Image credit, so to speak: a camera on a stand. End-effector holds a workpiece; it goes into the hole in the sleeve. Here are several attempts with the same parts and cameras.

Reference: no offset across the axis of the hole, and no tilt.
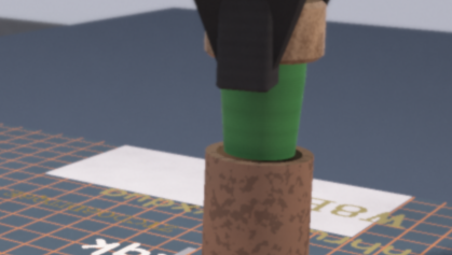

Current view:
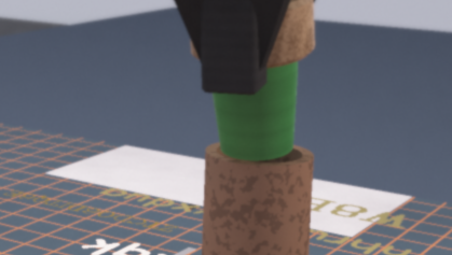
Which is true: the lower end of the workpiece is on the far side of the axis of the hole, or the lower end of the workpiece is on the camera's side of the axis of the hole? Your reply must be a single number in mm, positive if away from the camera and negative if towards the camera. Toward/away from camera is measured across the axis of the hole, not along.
-5.2
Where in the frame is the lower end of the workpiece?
(256, 146)
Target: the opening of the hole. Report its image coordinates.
(259, 152)
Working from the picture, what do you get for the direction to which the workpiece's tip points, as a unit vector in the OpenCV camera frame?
[0.10, 0.95, 0.29]

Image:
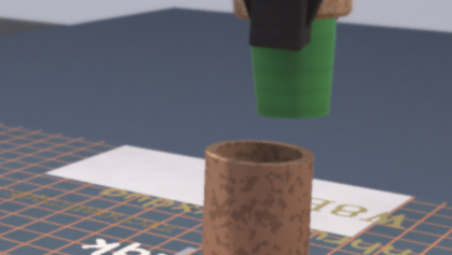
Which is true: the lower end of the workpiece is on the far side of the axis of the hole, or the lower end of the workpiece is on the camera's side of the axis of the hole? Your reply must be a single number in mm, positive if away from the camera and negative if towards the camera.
2.6
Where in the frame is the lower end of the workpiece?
(292, 113)
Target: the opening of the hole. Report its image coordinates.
(259, 152)
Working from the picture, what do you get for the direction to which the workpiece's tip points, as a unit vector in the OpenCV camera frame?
[0.03, 0.99, 0.10]

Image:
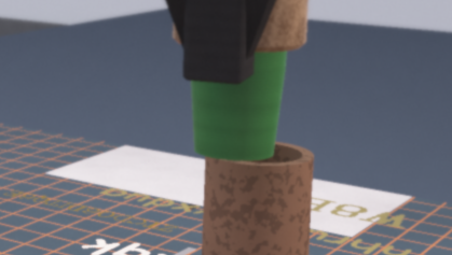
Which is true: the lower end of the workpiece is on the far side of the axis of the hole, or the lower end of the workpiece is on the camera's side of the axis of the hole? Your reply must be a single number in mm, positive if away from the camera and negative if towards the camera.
-25.4
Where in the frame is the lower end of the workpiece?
(233, 151)
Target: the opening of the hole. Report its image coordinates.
(259, 152)
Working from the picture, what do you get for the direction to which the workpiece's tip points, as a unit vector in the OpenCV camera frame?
[-0.02, 0.99, 0.14]

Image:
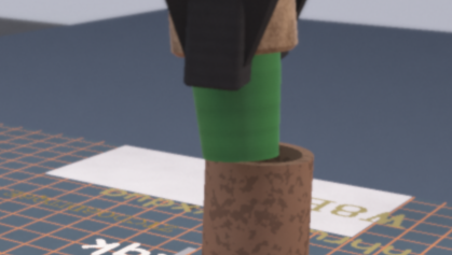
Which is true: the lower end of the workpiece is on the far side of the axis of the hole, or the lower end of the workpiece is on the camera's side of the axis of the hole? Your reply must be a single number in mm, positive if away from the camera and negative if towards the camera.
-16.3
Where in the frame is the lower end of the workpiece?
(240, 155)
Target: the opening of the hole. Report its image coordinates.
(259, 152)
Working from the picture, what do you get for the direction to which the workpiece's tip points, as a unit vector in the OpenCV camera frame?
[0.07, 1.00, 0.06]

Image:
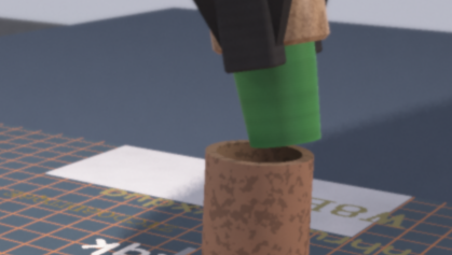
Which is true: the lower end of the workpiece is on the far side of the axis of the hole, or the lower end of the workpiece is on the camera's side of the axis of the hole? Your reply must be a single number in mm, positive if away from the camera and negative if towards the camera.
2.3
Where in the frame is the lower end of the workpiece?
(285, 141)
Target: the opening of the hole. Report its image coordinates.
(259, 152)
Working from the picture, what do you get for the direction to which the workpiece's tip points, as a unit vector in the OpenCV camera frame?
[0.15, 0.99, 0.01]

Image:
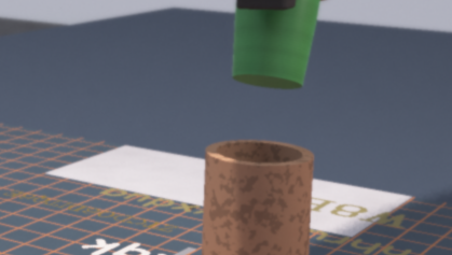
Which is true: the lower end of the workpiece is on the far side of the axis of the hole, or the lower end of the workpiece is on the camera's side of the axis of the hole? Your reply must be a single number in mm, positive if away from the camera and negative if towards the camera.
4.5
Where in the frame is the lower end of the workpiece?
(267, 81)
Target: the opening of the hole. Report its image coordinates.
(259, 152)
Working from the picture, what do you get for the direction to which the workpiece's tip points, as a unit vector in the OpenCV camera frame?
[-0.16, 0.97, -0.16]
